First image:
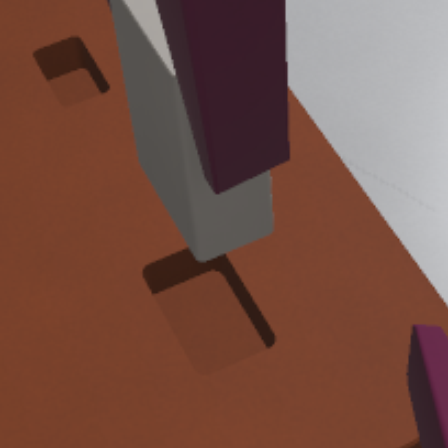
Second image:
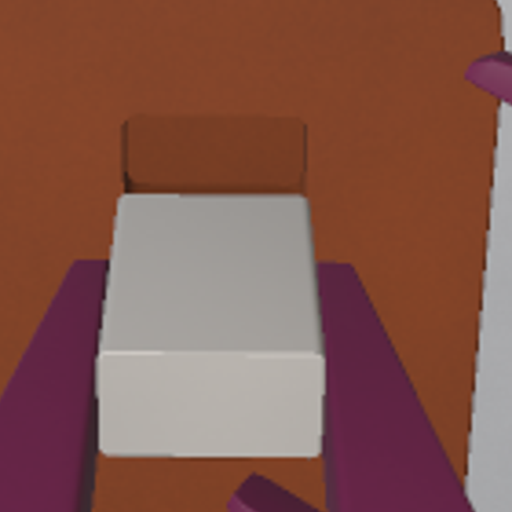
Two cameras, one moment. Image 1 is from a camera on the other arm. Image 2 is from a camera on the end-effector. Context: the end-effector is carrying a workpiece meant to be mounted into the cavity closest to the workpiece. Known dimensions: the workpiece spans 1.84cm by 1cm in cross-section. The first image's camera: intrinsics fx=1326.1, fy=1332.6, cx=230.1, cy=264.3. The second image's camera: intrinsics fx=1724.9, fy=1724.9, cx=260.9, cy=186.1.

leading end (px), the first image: (204, 194)
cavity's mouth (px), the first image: (207, 304)
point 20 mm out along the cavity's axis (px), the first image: (194, 208)
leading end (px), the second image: (213, 241)
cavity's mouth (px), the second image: (214, 164)
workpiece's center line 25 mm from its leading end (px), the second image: (211, 375)
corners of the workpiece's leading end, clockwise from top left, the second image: (117, 193), (310, 195), (306, 287), (119, 285)
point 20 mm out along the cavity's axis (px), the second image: (213, 247)
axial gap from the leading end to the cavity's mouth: 21.6 mm
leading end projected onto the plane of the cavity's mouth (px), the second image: (214, 151)
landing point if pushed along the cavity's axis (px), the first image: (217, 300)
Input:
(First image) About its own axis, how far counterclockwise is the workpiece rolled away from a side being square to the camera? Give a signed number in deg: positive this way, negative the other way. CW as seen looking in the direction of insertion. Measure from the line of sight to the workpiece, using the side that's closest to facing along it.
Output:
20
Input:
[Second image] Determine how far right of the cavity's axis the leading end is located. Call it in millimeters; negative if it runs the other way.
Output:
0.0
